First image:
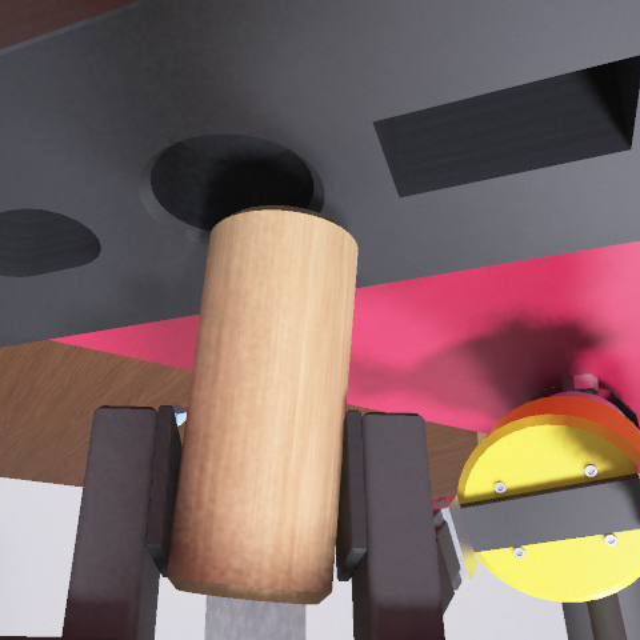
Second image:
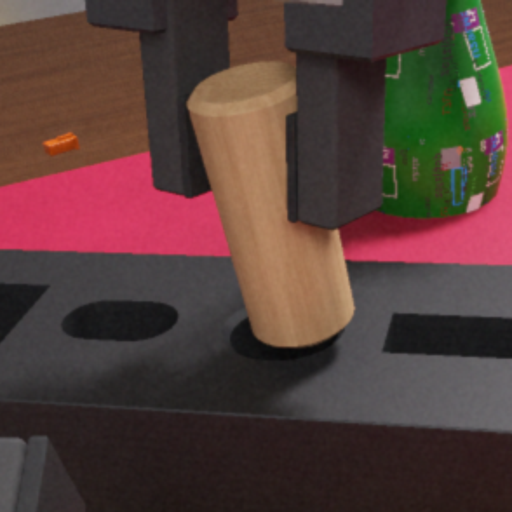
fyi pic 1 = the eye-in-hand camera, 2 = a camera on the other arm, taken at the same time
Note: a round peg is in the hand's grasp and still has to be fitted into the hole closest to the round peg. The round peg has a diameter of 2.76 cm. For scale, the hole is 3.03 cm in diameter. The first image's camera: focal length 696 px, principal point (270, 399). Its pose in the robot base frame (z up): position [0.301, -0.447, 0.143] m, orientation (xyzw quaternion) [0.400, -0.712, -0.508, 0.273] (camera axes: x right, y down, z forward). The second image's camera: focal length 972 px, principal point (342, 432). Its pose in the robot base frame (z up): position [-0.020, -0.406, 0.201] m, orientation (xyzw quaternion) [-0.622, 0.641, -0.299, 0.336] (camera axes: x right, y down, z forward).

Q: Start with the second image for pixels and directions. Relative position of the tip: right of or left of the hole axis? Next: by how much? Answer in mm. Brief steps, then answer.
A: Tip at (304, 322), hole at (283, 327)
Gap along the axis ≈ 6.0 mm
Pushed straight in, it lands at (306, 341)
Its miss has a component of 20.9 px right
Scale that way ≈ 3.67 px/mm
Offset = 20.9 / 3.67 = 5.7 mm
So: 5.7 mm right
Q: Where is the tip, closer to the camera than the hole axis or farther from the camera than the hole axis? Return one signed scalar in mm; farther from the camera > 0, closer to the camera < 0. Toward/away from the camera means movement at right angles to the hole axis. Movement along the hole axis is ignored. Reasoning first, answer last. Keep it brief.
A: The second image: tip at (304, 322), hole at (283, 327)
The first image: tip at (284, 237), hole at (232, 198)
Let g be the gap along the axis, d the offset away from the second image's camera, and s the offset to the right in the second image
s ≈ 5.7 mm
In the second image it looks 0.7 mm out along the axis: 0.86 g + 0.5 d - 0.01 s = 0.7
In the first image it looks 6.5 mm out along the axis: 0.81 g - 0.43 d - 0.39 s = 6.5
Solving: g = 6.0 mm, d = -8.9 mm
So: -8.9
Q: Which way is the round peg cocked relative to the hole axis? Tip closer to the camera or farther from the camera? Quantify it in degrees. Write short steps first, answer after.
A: Tip at (304, 322)
50 mm back along its center line: (260, 144)
If it were straight, that would be at (286, 137)
The difference has a component of 2.6 px closer to the camera
At about 1.5 px/mm, that's 2.6 / 1.5 = 1.7 mm
Its back end leans asin(1.7 / 50) = 2° that way, so its tip points farther from the camera
So: 2° farther
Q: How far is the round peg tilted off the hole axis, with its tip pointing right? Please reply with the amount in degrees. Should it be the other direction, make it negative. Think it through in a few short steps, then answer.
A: Tip at (304, 322)
50 mm back along its center line: (260, 144)
If it were straight, that would be at (286, 137)
The difference has a component of 27.3 px left
At about 4.27 px/mm, that's 27.3 / 4.27 = 6.4 mm
Its back end leans asin(6.4 / 50) = 7° that way, so its tip points right
So: +7
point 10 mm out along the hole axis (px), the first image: (230, 245)
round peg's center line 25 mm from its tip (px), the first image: (271, 365)
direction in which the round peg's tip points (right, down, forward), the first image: [0.10, -0.97, 0.23]
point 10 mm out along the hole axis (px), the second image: (280, 295)
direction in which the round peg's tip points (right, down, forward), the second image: [0.18, 0.76, 0.62]
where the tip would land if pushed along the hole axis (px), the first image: (285, 210)
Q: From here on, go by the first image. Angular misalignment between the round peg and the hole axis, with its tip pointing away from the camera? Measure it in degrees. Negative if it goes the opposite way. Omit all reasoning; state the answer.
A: -6
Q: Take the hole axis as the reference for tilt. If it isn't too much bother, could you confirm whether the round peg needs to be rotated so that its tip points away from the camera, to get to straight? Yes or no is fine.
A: Yes
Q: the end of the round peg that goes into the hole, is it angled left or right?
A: right
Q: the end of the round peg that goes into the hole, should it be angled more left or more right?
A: left
